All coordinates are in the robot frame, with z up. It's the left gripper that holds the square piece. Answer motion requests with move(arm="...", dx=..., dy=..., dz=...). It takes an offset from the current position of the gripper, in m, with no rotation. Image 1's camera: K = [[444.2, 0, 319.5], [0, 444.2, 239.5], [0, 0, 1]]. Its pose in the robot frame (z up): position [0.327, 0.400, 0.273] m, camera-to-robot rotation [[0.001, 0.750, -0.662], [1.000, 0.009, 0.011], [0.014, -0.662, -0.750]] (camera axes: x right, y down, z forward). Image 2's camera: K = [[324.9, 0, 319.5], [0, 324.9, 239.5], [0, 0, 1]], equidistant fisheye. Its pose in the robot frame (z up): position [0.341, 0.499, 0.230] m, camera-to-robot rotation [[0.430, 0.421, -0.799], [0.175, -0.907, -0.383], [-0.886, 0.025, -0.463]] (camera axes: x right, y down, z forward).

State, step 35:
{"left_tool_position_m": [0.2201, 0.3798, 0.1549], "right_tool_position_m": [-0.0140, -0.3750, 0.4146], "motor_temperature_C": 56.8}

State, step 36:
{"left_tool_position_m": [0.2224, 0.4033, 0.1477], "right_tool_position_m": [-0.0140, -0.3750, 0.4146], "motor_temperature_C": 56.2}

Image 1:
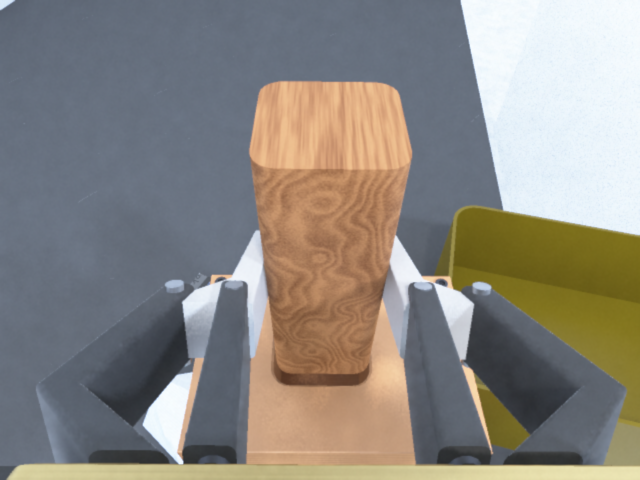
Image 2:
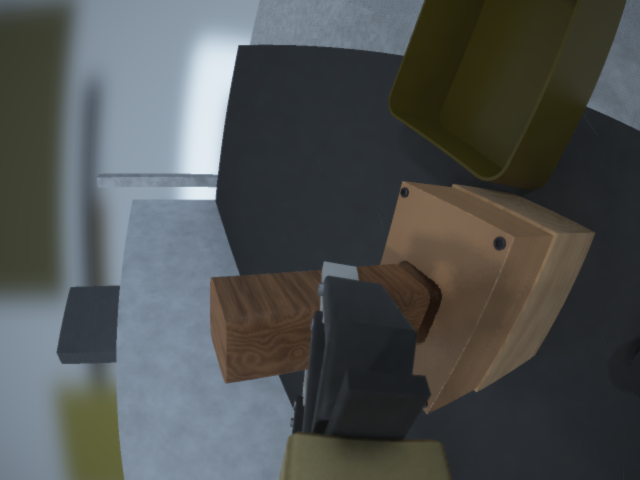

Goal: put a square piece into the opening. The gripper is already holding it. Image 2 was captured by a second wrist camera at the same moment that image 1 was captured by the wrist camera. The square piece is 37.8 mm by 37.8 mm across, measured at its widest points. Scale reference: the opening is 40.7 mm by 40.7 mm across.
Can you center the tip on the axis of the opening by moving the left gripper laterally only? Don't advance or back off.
move(arm="left", dx=0.0000, dy=-0.0004, dz=0.0000)
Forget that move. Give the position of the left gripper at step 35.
[0.2201, 0.3798, 0.1549]
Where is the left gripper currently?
[0.2224, 0.4033, 0.1477]
